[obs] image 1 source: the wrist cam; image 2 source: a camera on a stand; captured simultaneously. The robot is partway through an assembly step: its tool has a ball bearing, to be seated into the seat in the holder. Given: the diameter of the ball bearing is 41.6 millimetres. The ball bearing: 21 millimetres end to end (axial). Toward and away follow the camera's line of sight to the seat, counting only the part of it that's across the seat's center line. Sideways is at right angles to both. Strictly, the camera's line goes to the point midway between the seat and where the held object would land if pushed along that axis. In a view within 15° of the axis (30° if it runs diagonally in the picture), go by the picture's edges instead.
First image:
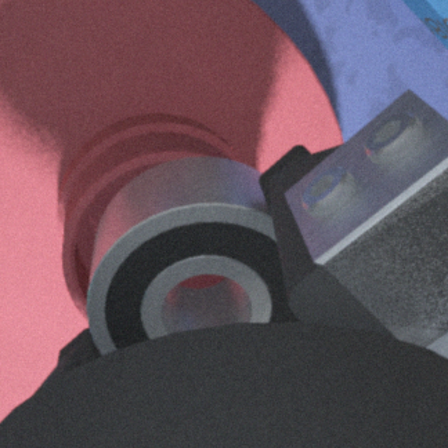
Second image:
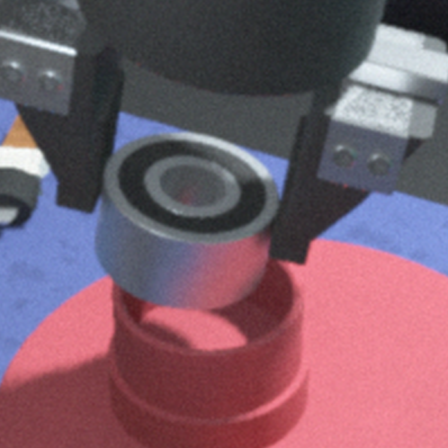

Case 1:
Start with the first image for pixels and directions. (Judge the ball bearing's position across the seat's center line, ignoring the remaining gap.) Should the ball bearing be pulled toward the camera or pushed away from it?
pushed

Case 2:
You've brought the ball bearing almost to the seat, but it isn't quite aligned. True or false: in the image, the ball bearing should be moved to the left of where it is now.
True

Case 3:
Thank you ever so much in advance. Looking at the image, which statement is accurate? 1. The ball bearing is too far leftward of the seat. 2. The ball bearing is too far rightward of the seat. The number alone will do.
2

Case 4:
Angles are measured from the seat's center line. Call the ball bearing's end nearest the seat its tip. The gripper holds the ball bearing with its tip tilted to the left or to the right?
The tip is tilted to the right.

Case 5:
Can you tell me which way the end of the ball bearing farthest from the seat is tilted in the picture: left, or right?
Left

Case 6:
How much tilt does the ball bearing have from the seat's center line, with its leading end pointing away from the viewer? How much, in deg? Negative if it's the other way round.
-6

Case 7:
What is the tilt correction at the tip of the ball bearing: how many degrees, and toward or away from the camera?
6° away from the camera

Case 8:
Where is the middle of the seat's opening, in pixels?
[171, 259]

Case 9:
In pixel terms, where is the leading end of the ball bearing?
[198, 255]

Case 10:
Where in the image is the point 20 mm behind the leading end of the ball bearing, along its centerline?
[206, 310]

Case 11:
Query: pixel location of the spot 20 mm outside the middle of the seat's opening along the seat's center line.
[184, 298]

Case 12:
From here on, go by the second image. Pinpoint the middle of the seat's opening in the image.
[208, 289]

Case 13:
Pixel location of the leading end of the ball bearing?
[180, 252]

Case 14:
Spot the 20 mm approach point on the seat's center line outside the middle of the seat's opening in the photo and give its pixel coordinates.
[207, 226]

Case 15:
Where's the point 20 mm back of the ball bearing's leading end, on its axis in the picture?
[192, 188]

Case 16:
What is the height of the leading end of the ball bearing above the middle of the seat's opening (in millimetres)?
11.7 mm

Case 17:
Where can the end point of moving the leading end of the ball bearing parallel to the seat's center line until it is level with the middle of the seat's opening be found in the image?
[181, 288]

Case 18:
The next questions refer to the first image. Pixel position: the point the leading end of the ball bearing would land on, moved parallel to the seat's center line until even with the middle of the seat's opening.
[189, 235]
